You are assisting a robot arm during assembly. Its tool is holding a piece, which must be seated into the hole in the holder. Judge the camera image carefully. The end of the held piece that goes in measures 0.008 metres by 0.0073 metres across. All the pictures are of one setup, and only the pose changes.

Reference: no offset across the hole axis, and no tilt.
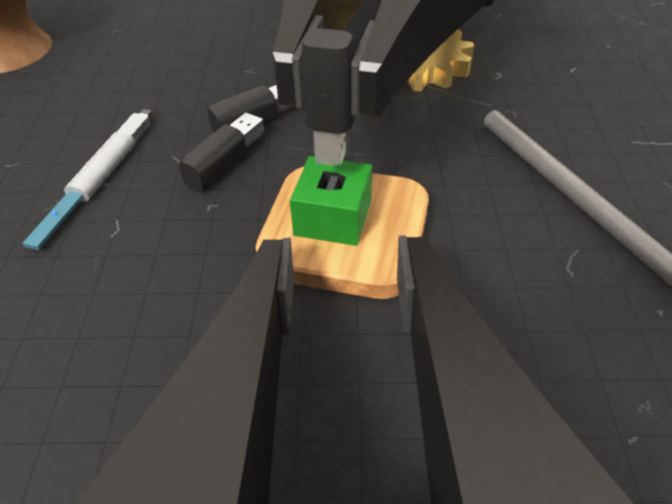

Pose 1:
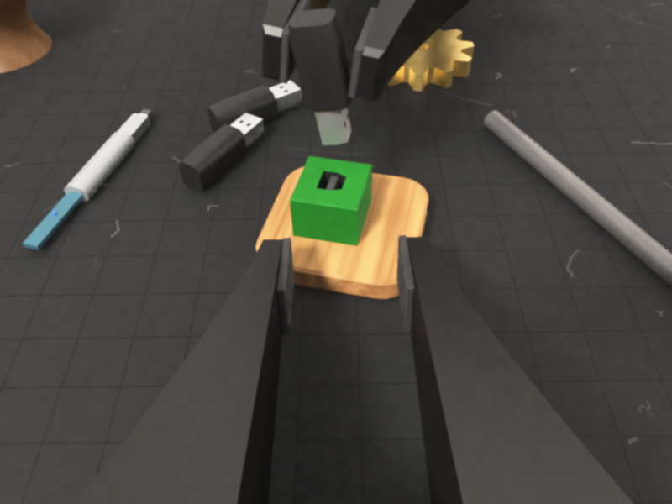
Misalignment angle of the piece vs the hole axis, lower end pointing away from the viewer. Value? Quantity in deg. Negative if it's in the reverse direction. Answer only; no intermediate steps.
-2
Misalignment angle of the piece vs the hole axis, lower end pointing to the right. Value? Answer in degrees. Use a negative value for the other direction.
+9
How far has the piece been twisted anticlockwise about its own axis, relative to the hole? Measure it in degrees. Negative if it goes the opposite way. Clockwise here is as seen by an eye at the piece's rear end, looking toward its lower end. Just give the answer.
+1
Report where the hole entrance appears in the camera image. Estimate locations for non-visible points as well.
[332, 181]
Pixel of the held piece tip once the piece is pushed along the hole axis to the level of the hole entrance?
[338, 166]

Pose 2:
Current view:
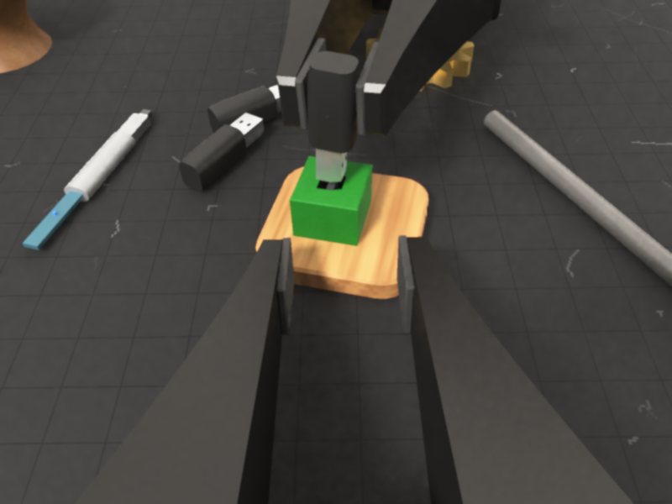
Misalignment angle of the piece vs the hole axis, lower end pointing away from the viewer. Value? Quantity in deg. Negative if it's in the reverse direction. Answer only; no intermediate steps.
+1
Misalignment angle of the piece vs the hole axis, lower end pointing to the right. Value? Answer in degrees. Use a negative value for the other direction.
-2
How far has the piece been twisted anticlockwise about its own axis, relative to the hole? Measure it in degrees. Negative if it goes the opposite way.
-3
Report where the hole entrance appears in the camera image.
[332, 181]
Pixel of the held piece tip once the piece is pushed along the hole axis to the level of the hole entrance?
[331, 181]

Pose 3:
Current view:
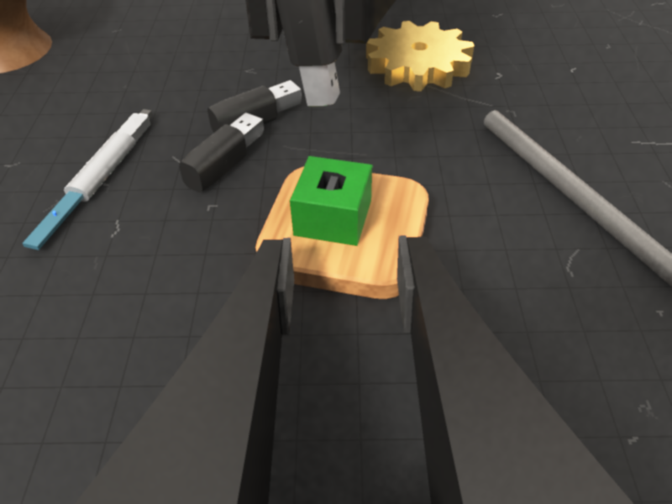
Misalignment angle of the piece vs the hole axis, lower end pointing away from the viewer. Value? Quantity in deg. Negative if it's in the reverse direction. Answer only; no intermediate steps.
-6
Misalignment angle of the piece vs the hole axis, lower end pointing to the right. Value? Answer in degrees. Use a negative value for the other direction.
+8
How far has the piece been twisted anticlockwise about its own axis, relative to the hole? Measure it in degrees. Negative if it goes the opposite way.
-2
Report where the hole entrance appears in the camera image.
[332, 181]
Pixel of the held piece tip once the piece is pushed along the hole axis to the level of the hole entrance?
[327, 173]

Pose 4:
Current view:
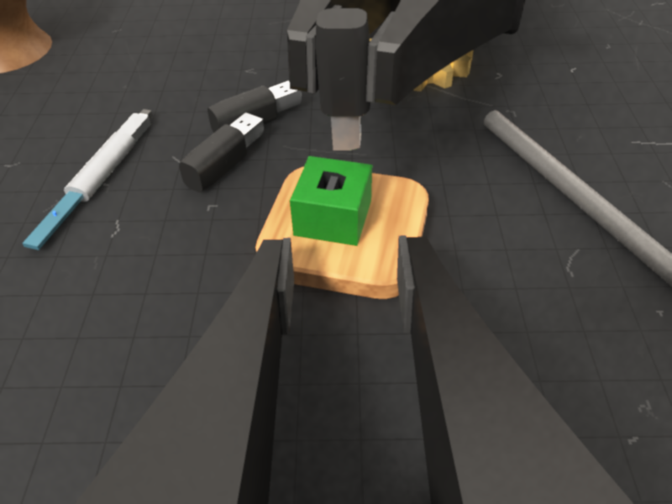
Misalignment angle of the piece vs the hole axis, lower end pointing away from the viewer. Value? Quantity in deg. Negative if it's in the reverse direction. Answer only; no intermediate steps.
+2
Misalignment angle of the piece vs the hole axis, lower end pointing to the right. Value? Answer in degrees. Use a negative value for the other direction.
+2
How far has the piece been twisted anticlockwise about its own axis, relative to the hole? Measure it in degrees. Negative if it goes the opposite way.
+9
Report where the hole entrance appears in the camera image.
[332, 181]
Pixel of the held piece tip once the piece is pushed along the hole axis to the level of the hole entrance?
[347, 184]

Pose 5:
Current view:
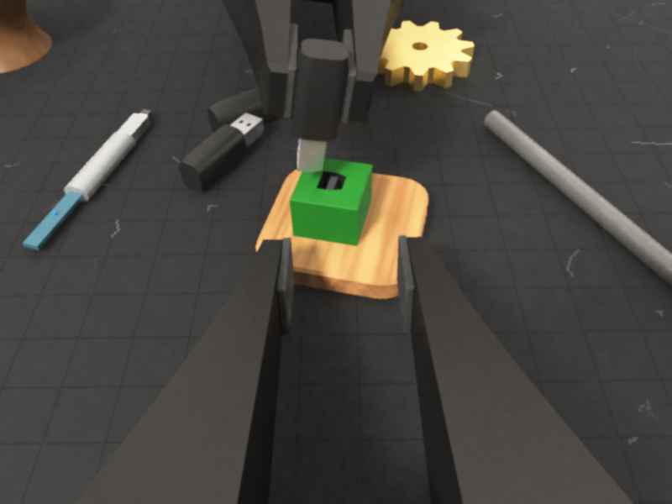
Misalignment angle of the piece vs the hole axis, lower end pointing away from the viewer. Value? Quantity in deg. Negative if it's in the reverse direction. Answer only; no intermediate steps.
+1
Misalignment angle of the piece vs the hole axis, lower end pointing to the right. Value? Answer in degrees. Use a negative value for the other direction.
-9
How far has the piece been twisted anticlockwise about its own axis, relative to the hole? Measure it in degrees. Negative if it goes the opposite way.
+16
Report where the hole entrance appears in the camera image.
[332, 181]
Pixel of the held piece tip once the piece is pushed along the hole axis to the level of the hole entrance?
[310, 181]

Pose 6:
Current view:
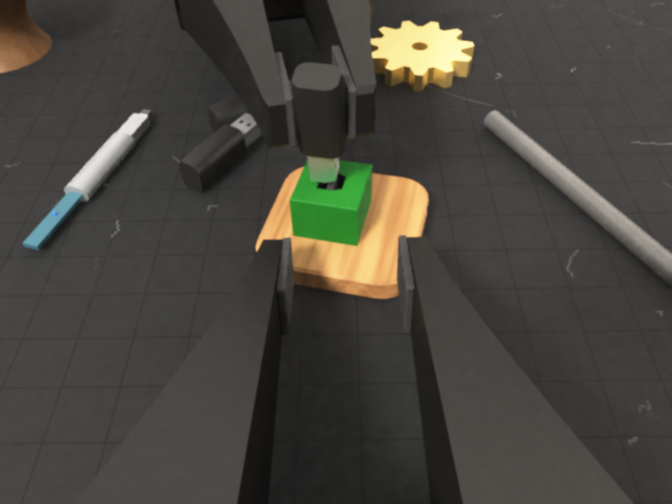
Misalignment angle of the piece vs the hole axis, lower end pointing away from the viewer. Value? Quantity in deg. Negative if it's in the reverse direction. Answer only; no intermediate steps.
+11
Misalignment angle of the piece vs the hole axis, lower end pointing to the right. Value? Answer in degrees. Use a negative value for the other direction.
+2
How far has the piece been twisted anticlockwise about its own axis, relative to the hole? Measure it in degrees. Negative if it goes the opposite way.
+2
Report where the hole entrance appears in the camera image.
[332, 181]
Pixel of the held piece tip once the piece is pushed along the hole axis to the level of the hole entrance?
[325, 181]

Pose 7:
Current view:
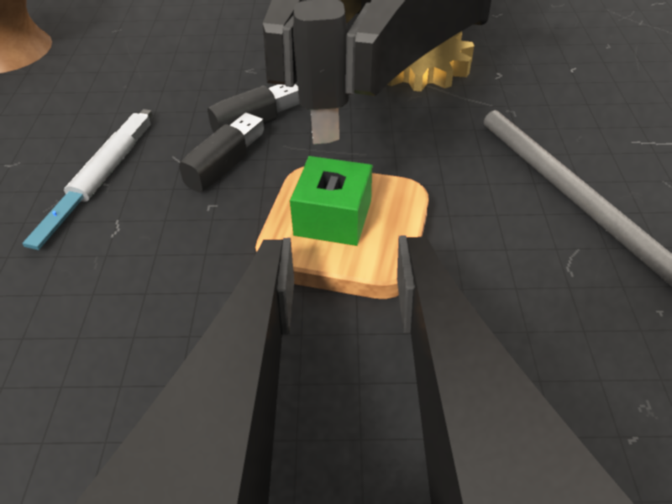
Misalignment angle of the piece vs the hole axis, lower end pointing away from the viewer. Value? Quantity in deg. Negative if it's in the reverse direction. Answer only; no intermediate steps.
+3
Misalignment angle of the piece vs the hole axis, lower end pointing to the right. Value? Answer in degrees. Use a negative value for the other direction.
0
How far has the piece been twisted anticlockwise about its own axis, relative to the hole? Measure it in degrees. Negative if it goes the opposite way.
+18
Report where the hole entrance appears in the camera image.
[332, 181]
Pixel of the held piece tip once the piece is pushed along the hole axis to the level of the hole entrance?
[327, 183]
